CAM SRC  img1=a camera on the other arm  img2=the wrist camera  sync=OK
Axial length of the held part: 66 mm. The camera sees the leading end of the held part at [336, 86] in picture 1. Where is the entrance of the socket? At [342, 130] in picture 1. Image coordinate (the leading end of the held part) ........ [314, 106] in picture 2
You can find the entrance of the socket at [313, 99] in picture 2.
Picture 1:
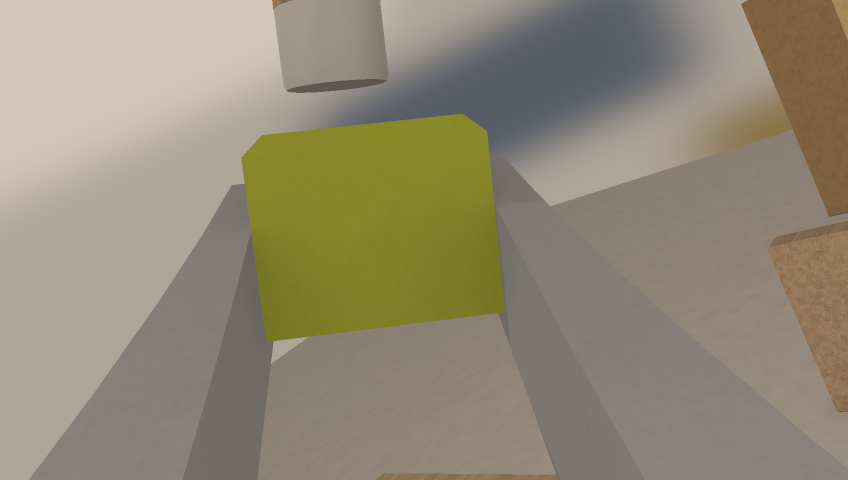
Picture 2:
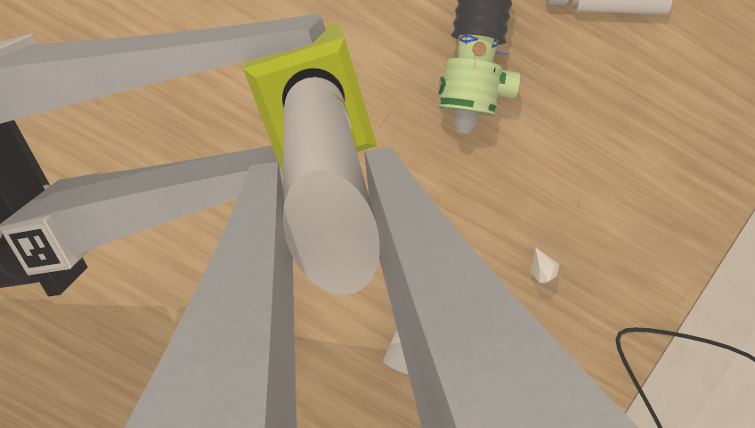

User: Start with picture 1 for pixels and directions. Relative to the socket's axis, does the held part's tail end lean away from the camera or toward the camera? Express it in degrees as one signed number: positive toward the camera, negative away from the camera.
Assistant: 0

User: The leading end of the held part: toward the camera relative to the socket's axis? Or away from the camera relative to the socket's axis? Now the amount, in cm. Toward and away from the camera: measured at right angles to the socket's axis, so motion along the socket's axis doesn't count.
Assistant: 0.0 cm

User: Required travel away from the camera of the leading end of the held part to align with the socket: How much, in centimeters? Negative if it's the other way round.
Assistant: 0.0
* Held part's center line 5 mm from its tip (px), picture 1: [332, 47]
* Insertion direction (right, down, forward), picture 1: [0.11, 0.99, 0.11]
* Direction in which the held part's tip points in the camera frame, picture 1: [0.11, 0.99, 0.11]
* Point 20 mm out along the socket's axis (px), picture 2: [317, 124]
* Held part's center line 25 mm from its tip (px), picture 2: [319, 141]
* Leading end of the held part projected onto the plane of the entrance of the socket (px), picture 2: [313, 99]
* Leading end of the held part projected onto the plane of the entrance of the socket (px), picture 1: [342, 130]
